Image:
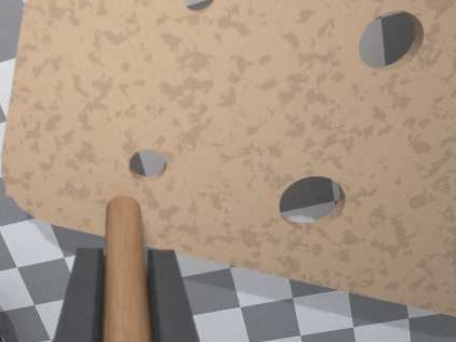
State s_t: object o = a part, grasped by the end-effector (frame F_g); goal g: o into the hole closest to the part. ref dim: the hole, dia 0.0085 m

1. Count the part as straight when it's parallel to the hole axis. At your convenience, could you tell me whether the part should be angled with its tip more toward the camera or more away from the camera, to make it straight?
Away
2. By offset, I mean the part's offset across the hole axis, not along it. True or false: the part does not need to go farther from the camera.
True
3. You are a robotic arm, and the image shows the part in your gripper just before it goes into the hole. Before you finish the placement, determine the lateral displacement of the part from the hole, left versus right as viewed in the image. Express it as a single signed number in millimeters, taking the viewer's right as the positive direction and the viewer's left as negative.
-6.1 mm
